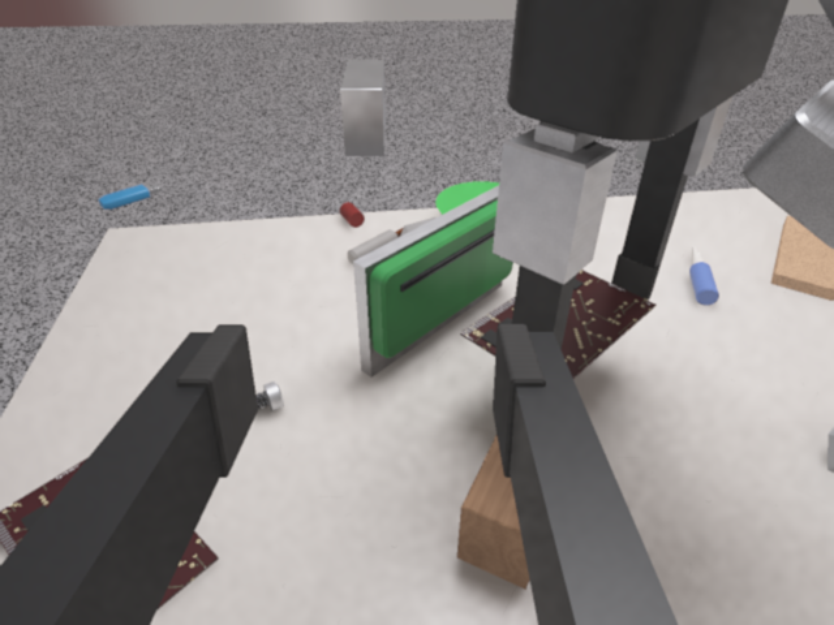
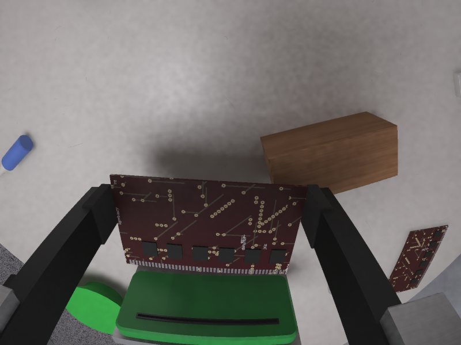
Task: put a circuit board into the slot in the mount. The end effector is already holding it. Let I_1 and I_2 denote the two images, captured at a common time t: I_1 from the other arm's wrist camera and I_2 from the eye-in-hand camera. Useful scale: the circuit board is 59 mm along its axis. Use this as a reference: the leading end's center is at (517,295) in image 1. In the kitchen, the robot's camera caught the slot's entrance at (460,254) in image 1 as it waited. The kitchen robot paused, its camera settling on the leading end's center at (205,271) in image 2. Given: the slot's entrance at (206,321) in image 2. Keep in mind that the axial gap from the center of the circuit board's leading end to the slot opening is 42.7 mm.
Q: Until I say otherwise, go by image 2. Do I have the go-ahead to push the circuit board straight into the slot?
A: No. Swing the circuit board's tail end 3° to the left, pivoting on its leading end. Move the circuit board 2 mm to the left and 8 mm nearer to the camera. Then slide it straight in.
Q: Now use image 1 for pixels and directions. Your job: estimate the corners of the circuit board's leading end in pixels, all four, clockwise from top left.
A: (463,330), (564,263), (563,265), (463,332)
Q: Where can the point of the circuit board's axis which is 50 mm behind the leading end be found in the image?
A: (596,337)
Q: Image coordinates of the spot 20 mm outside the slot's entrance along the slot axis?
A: (487,267)
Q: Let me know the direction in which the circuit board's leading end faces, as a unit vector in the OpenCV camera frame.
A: [-0.71, -0.43, 0.56]
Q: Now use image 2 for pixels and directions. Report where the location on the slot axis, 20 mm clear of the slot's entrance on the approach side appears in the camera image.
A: (204,304)
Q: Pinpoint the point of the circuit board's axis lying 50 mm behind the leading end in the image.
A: (206,196)
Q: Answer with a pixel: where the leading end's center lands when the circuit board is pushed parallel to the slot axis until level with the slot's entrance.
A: (208,312)
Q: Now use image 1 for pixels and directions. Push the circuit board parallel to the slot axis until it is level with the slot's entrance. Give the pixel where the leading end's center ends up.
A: (458,266)
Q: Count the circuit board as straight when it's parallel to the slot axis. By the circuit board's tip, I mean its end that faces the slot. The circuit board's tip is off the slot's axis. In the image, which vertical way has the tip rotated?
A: Up
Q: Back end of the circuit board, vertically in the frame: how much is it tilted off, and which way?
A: 2°, down
